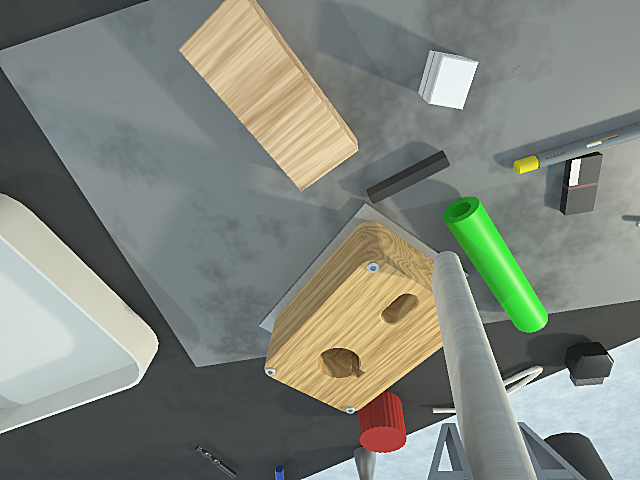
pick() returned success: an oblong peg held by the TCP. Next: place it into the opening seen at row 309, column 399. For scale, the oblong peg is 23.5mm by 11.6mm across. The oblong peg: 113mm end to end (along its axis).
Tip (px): (444, 272)
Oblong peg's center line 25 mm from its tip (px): (453, 303)
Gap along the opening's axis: 5 mm
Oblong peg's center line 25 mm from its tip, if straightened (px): (459, 307)
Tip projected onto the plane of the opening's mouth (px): (442, 266)
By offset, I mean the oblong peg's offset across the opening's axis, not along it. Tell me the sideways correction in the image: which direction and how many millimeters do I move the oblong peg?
Left, 27 mm
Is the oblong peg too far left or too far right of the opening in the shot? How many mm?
Right, 27 mm
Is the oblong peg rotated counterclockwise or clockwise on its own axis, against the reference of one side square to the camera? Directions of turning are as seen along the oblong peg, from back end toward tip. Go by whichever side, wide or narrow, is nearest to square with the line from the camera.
Clockwise
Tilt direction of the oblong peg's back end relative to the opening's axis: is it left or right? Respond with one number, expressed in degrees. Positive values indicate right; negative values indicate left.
-4
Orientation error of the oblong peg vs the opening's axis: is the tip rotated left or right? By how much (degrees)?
4 deg right
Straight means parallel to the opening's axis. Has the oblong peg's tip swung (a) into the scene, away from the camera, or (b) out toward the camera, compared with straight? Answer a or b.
a
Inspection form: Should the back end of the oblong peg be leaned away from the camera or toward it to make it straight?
The back end should be leaned 7° away from the camera.
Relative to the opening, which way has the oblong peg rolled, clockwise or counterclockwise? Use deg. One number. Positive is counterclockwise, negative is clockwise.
37
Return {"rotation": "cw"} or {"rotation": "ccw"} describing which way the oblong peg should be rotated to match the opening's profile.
{"rotation": "cw"}
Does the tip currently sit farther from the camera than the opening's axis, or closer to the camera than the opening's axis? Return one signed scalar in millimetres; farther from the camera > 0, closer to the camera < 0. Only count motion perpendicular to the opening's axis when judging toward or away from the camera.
-21
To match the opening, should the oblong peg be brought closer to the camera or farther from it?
Farther
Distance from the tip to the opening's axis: 35 mm
